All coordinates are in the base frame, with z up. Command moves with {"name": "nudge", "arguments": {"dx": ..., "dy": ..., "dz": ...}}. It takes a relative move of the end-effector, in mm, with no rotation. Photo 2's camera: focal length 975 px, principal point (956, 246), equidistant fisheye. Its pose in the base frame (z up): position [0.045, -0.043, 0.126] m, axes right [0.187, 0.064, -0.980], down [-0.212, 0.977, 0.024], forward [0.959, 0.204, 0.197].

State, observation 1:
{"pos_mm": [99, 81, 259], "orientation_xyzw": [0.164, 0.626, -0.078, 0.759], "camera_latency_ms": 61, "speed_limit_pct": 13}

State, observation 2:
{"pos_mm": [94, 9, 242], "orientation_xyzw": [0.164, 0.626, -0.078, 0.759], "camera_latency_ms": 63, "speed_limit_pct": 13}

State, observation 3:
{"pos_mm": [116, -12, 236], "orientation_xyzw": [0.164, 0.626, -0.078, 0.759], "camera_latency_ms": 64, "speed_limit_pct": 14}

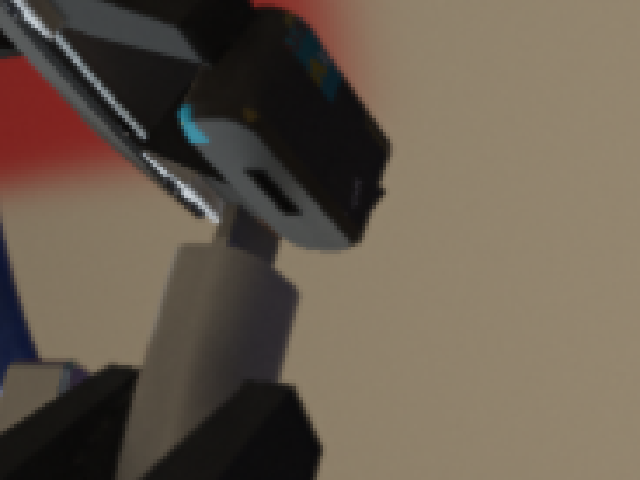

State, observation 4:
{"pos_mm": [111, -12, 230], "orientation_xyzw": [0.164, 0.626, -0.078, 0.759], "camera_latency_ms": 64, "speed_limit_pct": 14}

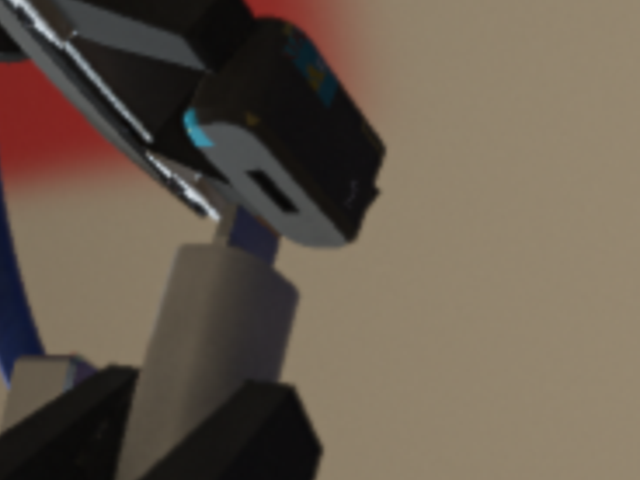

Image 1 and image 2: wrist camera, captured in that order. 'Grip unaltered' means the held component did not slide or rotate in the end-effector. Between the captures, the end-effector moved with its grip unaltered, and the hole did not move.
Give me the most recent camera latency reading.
64 ms

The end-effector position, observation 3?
[116, -12, 236]
